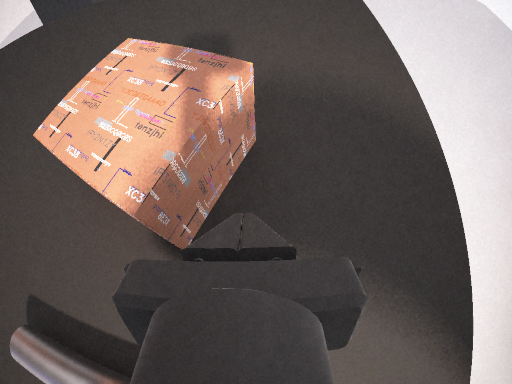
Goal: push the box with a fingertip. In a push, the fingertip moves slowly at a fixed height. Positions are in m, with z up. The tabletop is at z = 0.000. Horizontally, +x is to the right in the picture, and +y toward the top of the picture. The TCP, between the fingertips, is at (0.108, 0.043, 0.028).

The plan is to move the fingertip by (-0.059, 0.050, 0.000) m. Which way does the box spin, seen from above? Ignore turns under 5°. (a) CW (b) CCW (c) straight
c

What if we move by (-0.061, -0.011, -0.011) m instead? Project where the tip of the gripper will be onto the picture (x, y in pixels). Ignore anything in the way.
(162, 239)

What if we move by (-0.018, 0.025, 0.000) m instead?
(219, 186)

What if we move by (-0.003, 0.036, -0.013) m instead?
(242, 180)

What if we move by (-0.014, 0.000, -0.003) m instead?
(224, 221)

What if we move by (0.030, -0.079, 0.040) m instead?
(302, 355)

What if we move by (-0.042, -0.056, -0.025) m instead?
(188, 303)
